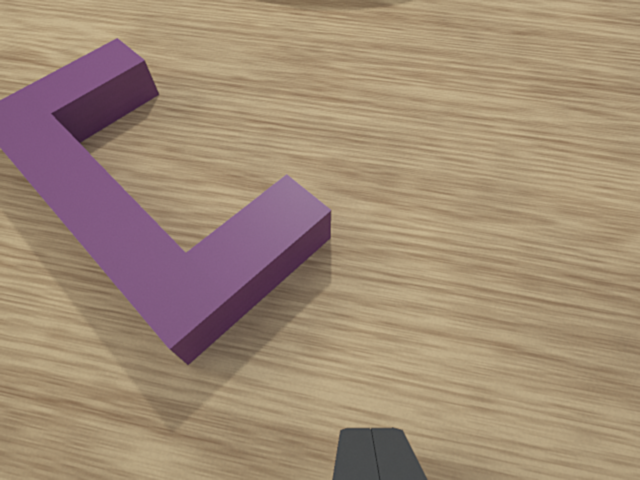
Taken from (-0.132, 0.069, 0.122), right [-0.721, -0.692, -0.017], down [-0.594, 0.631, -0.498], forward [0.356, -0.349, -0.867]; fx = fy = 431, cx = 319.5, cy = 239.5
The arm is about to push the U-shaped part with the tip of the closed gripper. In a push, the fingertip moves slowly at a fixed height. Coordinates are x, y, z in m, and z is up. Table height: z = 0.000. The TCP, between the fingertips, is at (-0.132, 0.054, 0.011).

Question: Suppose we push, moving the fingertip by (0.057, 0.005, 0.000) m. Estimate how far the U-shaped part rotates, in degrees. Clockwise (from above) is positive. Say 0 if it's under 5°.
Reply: 0
